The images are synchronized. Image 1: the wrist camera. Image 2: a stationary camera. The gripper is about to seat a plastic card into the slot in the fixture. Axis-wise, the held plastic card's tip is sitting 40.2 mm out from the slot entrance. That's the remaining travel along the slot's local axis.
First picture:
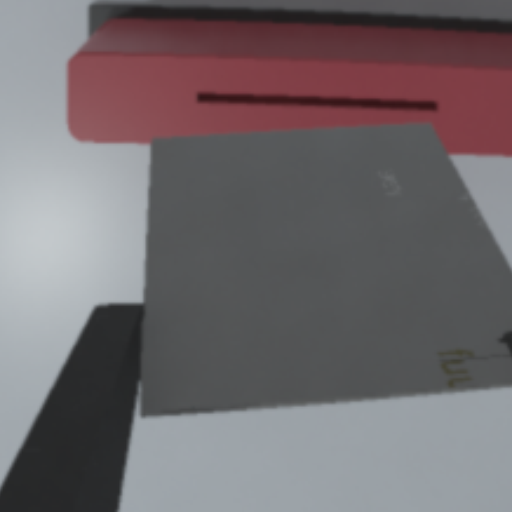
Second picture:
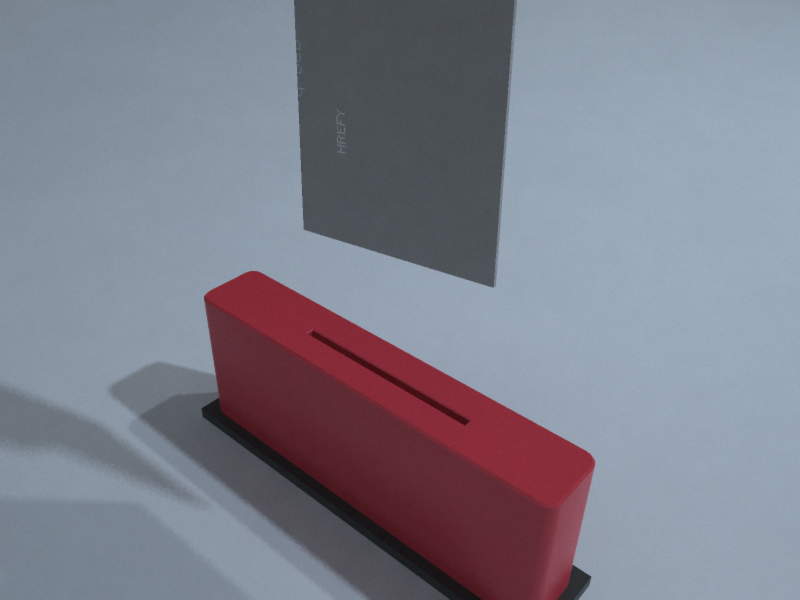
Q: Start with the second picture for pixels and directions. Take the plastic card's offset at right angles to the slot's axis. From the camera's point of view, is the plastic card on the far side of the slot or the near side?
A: The near side

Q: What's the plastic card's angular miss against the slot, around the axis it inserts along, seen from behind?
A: 3 degrees counterclockwise

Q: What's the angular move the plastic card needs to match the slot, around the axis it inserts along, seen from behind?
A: 3 degrees clockwise

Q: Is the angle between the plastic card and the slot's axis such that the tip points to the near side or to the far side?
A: Near side

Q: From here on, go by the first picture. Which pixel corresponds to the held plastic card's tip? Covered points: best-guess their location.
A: [292, 131]

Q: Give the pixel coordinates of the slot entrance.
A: [318, 101]

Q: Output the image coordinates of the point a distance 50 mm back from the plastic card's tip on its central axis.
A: [324, 257]

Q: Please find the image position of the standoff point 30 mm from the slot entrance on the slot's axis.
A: [320, 137]

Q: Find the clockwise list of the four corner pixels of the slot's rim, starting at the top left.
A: [198, 93], [437, 102], [436, 110], [198, 102]

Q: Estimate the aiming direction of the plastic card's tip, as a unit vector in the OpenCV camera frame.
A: [-0.16, -0.46, 0.88]

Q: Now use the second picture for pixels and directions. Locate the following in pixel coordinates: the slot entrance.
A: [383, 373]

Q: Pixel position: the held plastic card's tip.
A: [392, 256]

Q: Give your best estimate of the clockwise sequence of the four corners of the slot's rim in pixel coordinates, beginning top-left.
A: [308, 333], [313, 329], [469, 419], [463, 424]

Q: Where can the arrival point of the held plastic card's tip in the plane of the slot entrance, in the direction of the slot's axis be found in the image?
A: [390, 390]

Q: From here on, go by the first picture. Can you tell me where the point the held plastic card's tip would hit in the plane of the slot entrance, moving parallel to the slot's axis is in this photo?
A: [293, 84]

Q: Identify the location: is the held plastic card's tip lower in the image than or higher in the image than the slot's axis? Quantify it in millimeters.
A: Higher, 4.2 mm

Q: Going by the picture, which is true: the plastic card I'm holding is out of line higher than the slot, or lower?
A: higher
